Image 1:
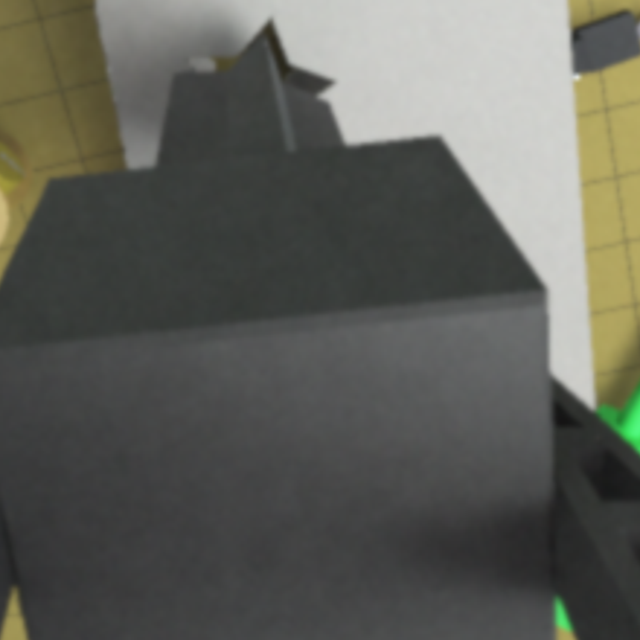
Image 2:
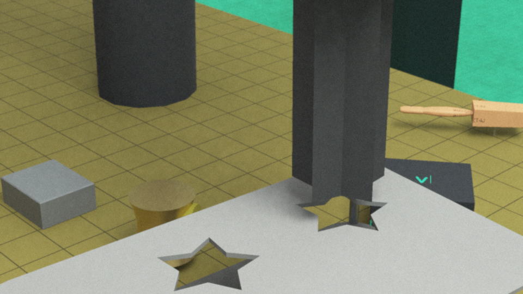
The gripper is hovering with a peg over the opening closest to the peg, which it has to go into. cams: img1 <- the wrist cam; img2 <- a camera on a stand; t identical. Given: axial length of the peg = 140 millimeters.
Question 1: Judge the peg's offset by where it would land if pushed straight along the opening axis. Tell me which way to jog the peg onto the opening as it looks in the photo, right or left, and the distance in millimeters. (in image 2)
Right, 2.5 millimeters
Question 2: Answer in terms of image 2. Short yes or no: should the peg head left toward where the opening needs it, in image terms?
No
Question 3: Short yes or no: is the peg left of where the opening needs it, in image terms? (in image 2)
Yes
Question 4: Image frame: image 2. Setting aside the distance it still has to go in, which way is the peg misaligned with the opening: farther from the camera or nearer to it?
Farther
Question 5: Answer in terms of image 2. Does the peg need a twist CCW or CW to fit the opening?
It needs a 2° twist CCW.
